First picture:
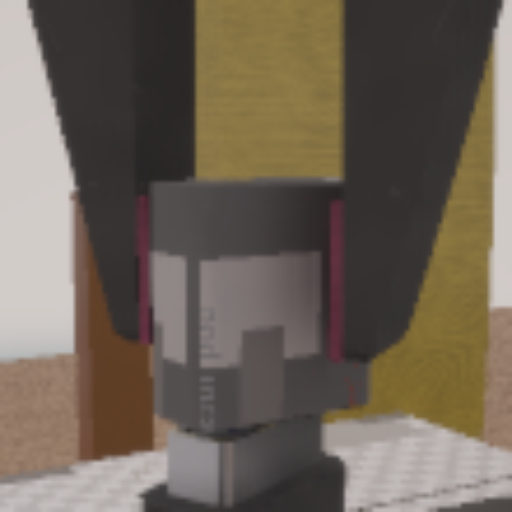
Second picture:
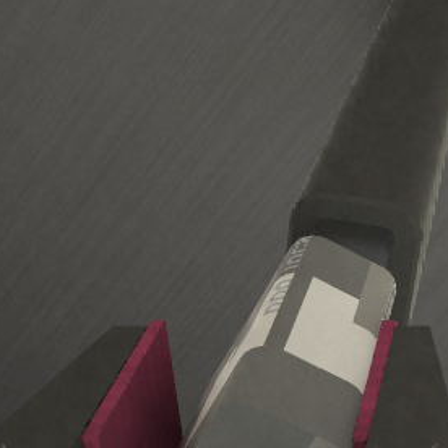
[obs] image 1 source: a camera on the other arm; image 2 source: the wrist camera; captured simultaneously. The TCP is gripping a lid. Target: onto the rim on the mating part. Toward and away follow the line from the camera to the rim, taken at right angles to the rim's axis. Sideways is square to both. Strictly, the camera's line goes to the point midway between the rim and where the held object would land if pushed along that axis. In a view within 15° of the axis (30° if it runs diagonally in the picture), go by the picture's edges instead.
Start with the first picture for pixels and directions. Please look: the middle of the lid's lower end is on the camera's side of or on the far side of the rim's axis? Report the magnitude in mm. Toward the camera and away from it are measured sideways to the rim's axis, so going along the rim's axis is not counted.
camera's side, 3.4 mm
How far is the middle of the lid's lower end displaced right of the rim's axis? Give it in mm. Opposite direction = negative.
2.0
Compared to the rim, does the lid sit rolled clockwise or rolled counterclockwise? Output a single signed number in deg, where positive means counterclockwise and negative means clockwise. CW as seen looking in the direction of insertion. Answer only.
-21
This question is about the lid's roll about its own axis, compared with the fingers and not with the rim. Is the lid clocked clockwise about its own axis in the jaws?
yes
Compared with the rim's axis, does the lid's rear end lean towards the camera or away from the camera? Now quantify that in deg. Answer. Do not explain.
0°
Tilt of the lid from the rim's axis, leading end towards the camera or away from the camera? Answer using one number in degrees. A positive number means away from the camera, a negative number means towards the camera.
0
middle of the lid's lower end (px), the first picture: (264, 407)
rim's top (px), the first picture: (249, 416)
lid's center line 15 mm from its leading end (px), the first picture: (265, 293)
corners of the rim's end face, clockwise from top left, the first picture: (161, 431), (267, 392), (328, 402), (226, 444)
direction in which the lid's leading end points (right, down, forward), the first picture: [0.00, 0.95, 0.31]
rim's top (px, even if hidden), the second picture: (332, 345)
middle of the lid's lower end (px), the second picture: (300, 339)
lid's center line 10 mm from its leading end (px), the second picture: (279, 394)
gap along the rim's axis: 2.1 mm
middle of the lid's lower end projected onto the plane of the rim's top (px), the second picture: (304, 328)
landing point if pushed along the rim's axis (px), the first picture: (264, 423)
